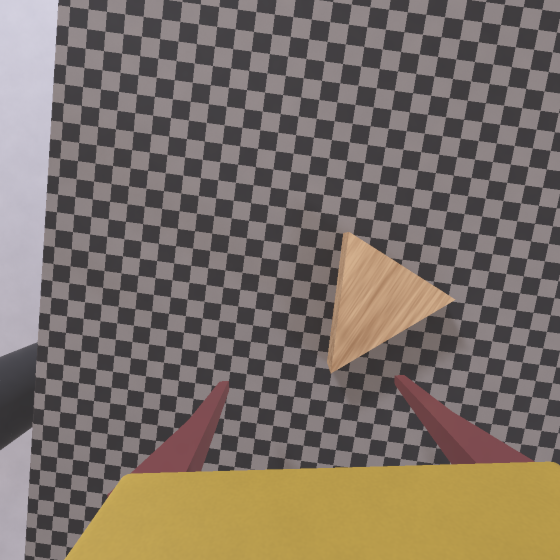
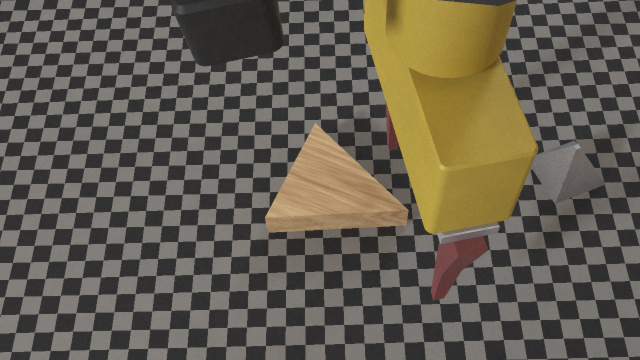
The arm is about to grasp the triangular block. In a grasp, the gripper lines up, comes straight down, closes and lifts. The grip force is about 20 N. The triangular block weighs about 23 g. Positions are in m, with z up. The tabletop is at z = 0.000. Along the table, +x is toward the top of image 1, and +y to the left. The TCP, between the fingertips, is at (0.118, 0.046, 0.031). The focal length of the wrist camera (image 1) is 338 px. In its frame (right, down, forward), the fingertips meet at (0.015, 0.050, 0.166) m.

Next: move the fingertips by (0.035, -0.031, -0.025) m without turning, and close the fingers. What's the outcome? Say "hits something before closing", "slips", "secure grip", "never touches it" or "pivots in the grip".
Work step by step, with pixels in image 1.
Open fingertips: (291, 305) and (438, 299)
Their height above the table: 0.006 m
Way in: a finger hits the triangular block at (448, 303).
Answer: hits something before closing

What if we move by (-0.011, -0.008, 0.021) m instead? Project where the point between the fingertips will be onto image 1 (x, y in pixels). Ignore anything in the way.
(332, 426)

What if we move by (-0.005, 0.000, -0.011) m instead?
(309, 382)

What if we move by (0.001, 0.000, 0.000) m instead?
(311, 380)

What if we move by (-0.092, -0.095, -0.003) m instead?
(491, 549)

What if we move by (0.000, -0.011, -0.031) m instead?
(327, 360)

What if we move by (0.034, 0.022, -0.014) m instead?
(268, 308)

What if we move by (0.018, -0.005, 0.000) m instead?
(322, 346)
